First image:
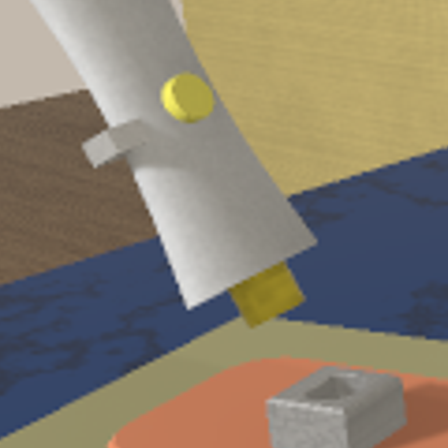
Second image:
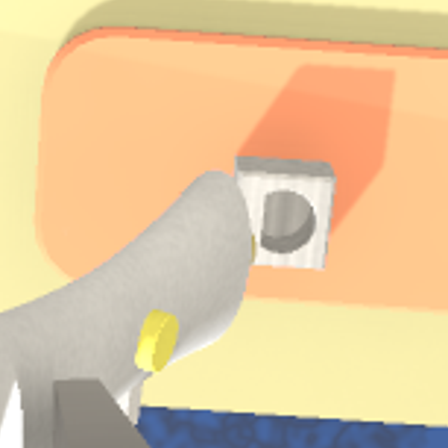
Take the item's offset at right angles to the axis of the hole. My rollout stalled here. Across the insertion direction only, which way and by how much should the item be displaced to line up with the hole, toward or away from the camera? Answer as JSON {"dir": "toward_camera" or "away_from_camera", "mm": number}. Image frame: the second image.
{"dir": "away_from_camera", "mm": 2.0}

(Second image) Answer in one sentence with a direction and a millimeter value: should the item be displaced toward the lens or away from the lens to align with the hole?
It should be displaced 2.0 mm away from the lens.

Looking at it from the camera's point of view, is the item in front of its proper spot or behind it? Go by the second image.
front

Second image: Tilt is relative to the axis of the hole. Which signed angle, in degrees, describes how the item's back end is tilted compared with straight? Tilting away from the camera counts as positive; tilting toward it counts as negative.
-9°

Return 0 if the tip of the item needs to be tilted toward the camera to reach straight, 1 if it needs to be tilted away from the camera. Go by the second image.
0

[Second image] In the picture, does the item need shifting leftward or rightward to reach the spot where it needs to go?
It needs shifting rightward.

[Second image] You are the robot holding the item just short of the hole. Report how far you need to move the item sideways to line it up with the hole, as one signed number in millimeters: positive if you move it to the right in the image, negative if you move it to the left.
+6.1 mm

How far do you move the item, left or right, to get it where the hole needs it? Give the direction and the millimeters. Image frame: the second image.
6.1 mm right

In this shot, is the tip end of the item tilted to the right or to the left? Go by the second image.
It's tilted to the right.
